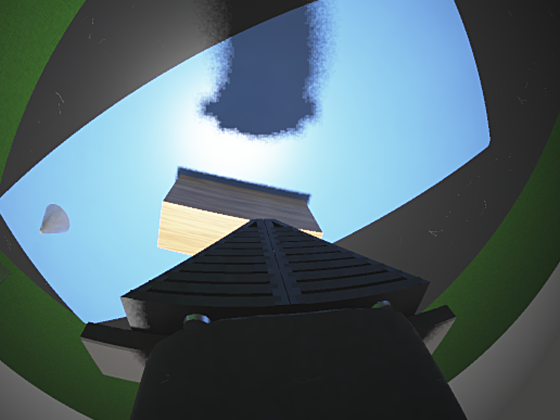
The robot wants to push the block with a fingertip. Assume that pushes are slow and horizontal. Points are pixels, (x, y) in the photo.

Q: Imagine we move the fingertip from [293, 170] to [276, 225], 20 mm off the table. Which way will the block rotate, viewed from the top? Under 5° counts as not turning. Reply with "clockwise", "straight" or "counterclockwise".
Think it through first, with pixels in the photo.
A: In the photo, it goes mostly down.
The center of mass is at [239, 222]. Projected to the push's height, it's at [239, 216].
The push's line passes right of the center of mass.
Pushing down, right of the center of mass, turns it clockwise.
Answer: clockwise
